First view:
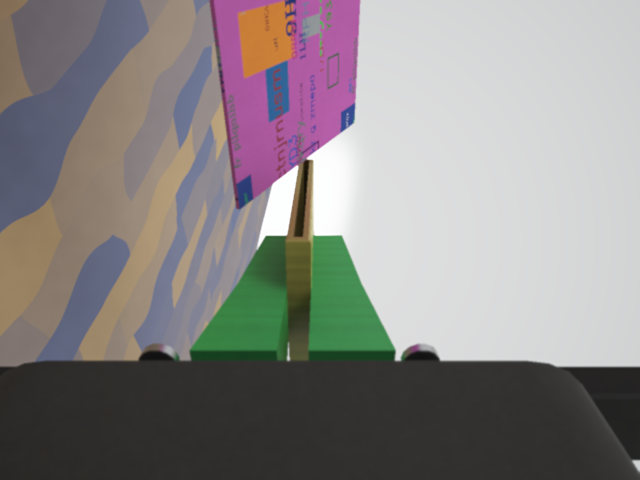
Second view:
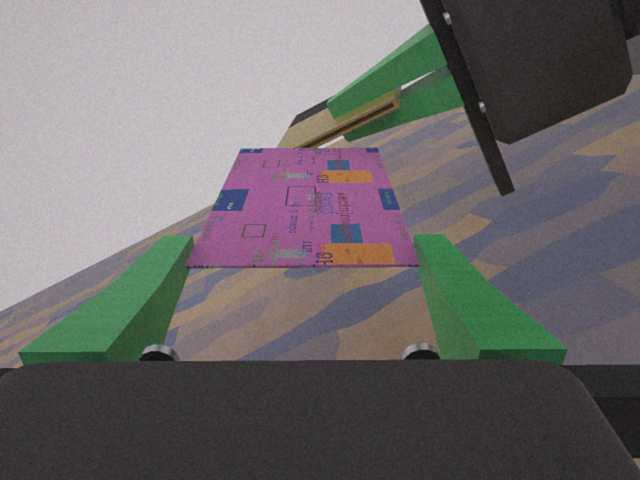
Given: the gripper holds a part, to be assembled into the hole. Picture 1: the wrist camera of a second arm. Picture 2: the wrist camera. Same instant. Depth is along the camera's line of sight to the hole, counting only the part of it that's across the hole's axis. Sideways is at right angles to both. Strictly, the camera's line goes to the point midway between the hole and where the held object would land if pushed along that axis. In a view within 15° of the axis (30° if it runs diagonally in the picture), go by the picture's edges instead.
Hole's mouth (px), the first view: (303,189)
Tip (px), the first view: (305,159)
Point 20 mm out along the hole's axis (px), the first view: (301,101)
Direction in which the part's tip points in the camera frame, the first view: [0.00, 0.81, 0.59]
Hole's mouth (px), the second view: (330,135)
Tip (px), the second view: (309,148)
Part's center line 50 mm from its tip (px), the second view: (306,201)
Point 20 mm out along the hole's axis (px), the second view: (321,156)
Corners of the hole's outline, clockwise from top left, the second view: (274,160), (390,103), (392,107), (276,163)
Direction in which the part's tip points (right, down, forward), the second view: [0.00, -0.49, 0.87]
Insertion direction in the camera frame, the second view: [0.17, -0.57, 0.80]
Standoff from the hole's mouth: 5.1 mm
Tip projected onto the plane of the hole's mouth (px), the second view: (311,143)
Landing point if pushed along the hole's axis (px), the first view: (305,178)

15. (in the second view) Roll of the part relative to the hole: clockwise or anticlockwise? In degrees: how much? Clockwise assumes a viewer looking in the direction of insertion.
Clockwise, 30 deg

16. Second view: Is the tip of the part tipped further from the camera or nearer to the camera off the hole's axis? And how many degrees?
Further, 9 deg

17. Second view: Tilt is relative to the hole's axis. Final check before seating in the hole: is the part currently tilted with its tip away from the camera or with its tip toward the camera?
It is tilted with its tip 9° away from the camera.

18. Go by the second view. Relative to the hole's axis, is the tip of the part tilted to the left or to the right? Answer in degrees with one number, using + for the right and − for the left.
-7

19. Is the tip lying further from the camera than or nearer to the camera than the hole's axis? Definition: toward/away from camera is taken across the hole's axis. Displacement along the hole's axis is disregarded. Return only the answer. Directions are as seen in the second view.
Further

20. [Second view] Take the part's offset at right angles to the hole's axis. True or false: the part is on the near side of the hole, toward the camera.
False
